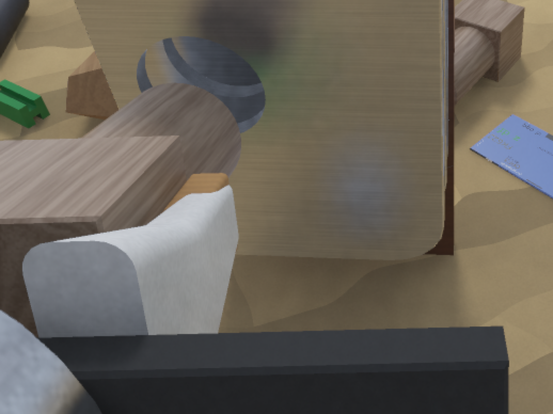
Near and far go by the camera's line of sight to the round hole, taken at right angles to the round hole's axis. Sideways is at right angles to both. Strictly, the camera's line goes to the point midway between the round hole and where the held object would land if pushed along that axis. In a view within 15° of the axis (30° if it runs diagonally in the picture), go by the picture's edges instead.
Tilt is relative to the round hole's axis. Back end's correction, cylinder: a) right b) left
a
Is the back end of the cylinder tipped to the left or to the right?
left
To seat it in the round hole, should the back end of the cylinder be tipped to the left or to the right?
right
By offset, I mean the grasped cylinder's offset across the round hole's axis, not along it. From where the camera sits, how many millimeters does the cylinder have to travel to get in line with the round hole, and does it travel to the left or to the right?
1.6 mm, to the left
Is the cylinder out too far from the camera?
No
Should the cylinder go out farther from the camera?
Yes
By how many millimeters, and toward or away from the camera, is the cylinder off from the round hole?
3.0 mm toward the camera.
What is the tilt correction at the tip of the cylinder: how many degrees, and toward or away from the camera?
20° toward the camera
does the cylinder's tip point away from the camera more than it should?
yes
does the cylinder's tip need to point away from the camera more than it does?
no
